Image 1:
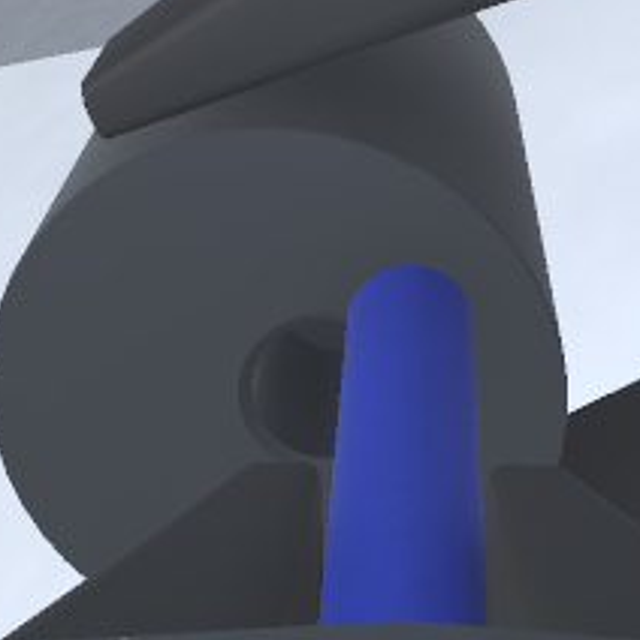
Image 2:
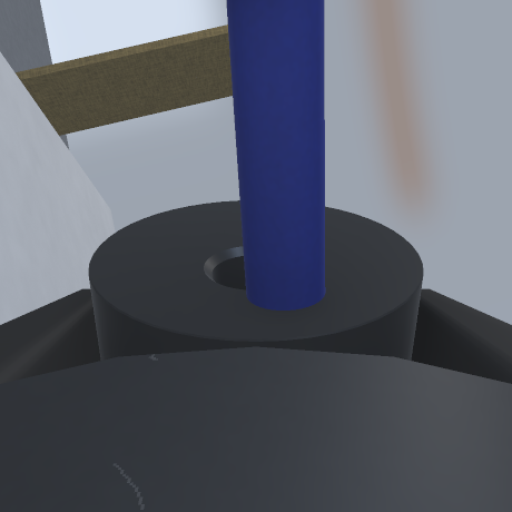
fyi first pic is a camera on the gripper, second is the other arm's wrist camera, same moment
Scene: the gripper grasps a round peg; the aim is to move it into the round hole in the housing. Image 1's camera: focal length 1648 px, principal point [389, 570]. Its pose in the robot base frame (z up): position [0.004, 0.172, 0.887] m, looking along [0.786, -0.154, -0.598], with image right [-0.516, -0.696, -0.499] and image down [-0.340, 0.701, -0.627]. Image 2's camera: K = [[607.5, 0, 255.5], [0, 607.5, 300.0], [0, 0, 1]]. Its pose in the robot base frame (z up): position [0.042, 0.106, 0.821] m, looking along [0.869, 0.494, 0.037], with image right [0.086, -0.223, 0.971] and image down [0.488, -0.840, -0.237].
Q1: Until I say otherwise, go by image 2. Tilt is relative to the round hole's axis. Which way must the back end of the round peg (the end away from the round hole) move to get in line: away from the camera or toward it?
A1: Toward it
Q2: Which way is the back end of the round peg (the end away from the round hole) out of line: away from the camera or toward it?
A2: Away from the camera
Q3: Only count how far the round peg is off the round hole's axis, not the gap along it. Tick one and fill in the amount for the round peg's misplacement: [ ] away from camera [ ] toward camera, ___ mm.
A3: Toward camera, 8 mm
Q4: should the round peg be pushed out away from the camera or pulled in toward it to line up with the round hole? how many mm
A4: pushed out away from the camera, 8 mm
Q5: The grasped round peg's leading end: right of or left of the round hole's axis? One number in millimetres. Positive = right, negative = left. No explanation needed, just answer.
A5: 4
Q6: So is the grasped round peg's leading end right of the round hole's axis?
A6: Yes
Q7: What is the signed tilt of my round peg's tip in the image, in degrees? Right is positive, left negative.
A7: 3.1°
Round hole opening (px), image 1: [327, 396]
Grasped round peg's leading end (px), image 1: [410, 322]
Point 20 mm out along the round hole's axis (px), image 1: [313, 531]
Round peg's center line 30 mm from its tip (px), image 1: [404, 558]
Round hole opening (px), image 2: [256, 266]
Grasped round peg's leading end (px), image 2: [285, 292]
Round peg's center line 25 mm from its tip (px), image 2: [277, 58]
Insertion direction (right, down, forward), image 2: [0.00, 0.88, 0.47]
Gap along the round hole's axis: 0 mm
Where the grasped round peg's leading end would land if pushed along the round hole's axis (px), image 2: [285, 295]
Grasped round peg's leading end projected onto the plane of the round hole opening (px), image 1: [410, 320]
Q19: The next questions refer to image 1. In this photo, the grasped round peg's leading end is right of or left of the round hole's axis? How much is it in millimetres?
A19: Right, 6 mm
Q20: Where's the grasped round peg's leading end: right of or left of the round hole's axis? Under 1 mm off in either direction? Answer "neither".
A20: Right
